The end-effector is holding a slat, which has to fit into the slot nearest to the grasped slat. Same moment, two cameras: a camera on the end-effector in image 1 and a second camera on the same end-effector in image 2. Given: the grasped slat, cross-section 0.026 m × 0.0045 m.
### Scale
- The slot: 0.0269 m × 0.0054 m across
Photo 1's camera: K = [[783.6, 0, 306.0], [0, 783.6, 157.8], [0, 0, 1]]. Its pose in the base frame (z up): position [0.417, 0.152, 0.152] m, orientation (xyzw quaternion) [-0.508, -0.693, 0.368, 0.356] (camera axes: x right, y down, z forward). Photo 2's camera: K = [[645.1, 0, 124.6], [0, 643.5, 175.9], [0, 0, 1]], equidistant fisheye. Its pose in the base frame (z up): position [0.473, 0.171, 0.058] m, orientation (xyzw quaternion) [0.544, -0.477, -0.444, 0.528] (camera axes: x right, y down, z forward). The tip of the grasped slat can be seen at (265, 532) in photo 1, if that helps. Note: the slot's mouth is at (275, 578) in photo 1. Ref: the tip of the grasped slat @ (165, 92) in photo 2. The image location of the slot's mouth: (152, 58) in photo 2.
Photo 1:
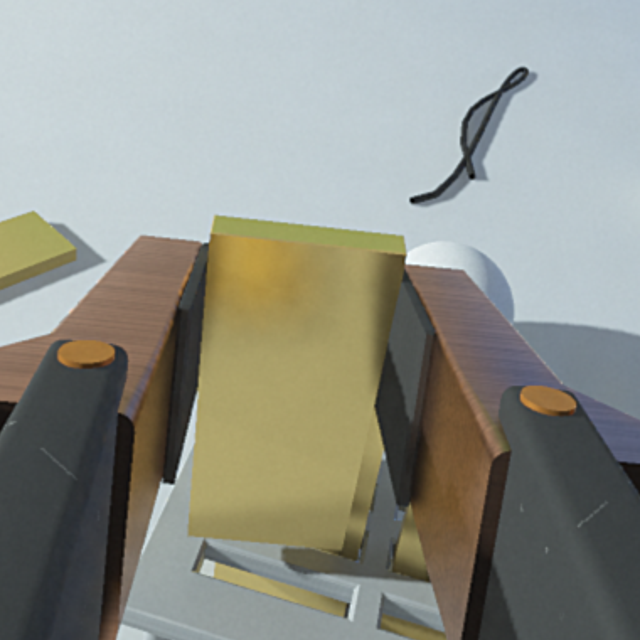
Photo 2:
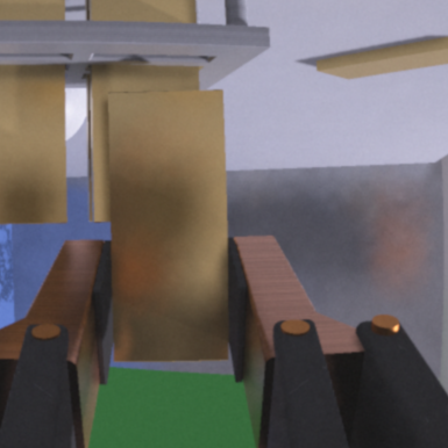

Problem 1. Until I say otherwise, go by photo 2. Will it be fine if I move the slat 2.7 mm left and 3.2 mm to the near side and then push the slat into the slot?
No. Twist the slat 13 degrees clockwise, as seen from its back end. Then make that move, and guide it straight in.
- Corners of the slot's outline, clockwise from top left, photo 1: (206, 541), (355, 586), (349, 616), (195, 569)
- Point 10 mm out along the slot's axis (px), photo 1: (281, 540)
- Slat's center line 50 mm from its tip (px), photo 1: (299, 301)
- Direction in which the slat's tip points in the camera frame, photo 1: [-0.12, 0.87, 0.48]
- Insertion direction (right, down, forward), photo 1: [-0.12, 0.87, 0.48]
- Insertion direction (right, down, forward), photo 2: [-0.02, -1.00, 0.05]
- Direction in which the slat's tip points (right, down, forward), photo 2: [-0.02, -1.00, 0.05]
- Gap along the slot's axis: 7.4 mm
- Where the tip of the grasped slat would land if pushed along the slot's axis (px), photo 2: (164, 60)
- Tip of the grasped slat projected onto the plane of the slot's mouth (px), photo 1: (261, 559)

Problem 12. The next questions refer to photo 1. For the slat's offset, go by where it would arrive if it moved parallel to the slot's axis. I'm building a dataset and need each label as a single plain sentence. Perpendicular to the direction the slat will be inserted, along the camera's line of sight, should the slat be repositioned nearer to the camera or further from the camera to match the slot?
It should be repositioned nearer to the camera.

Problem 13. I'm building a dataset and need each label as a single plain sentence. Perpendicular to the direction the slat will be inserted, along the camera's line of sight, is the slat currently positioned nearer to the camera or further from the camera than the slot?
It is positioned further from the camera.

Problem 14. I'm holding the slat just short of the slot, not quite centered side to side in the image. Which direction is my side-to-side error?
Leftward.
